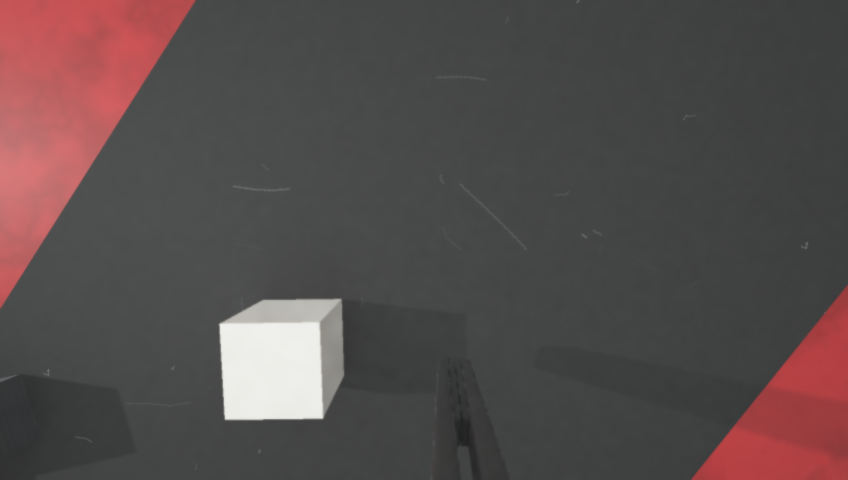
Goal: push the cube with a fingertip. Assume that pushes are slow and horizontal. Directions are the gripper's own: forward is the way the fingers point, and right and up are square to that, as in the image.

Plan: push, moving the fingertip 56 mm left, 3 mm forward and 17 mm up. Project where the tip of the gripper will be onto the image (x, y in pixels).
(282, 316)

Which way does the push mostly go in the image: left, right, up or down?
left

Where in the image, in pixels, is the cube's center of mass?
(289, 352)

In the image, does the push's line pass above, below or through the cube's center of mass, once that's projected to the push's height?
Above it

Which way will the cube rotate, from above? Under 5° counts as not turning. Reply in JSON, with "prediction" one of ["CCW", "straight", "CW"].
{"prediction": "CCW"}
